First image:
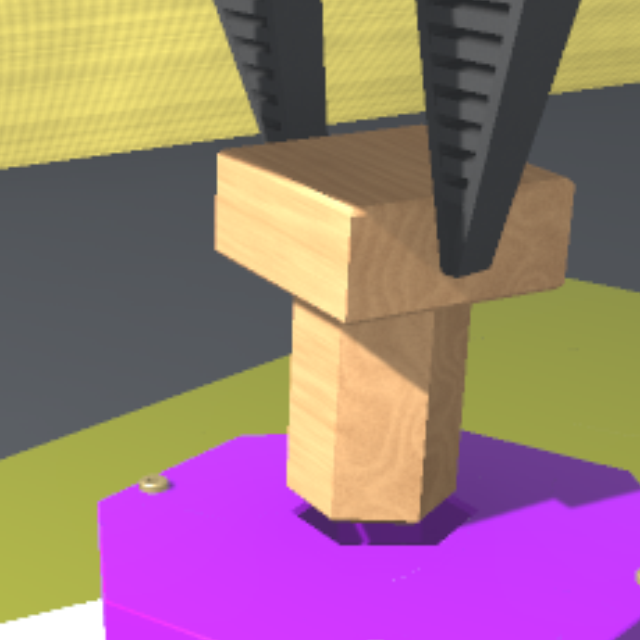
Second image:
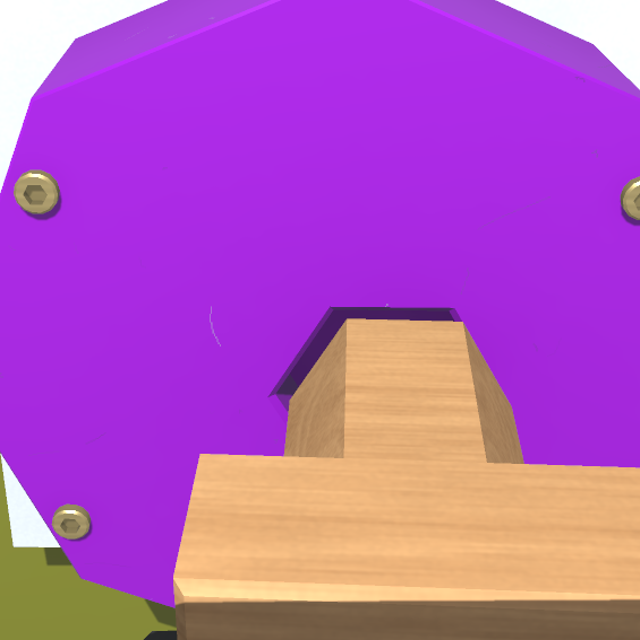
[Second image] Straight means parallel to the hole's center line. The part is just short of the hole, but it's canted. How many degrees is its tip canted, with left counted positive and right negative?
-3°
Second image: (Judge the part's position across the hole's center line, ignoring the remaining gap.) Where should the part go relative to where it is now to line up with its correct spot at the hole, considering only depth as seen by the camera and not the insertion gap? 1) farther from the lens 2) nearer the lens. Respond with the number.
1
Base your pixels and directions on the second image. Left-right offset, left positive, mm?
-2 mm
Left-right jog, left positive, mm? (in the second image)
2 mm
